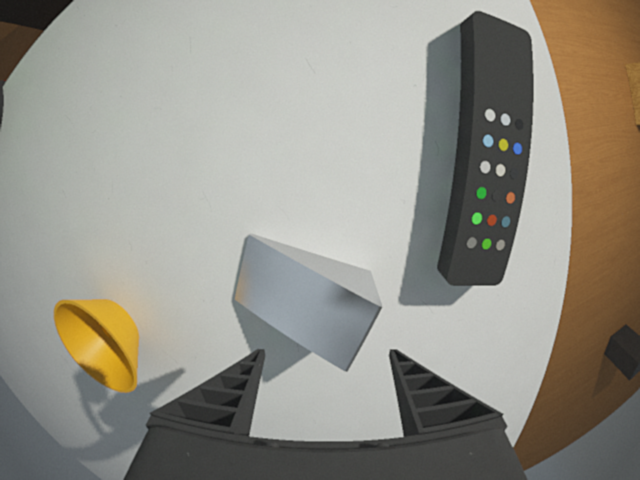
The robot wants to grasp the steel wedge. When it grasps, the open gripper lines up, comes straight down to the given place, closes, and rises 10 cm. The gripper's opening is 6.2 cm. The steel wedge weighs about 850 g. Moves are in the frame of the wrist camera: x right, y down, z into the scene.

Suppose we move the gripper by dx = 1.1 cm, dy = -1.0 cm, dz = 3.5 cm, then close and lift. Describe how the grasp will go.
It slips out of the fingers as they lift.

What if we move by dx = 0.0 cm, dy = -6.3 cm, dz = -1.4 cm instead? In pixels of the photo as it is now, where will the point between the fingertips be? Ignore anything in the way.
(328, 222)

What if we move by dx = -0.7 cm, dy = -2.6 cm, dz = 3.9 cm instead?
(314, 290)
